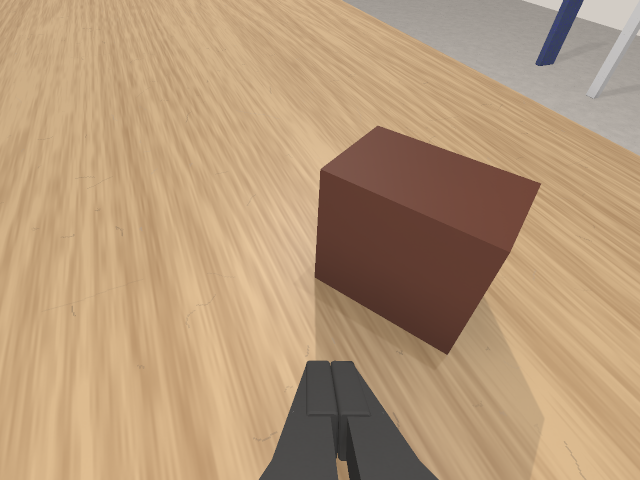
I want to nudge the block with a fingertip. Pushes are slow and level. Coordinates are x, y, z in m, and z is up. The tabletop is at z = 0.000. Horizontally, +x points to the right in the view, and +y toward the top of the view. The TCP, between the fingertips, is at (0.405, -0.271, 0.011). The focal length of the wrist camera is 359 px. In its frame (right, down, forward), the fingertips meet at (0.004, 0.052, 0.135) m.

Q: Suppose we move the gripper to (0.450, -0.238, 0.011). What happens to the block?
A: It slides, and turns counterclockwise by about 20° (seen from above).
